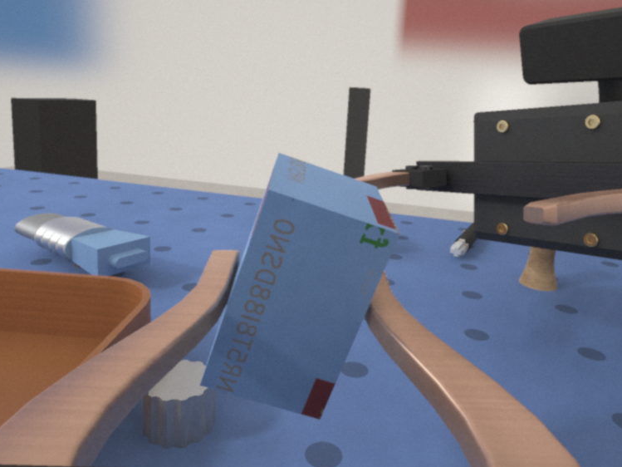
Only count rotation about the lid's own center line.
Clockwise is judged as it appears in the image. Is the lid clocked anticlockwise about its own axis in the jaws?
No
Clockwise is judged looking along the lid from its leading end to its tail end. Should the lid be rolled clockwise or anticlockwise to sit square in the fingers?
Clockwise
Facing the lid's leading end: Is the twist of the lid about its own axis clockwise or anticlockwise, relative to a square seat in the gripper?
Anticlockwise
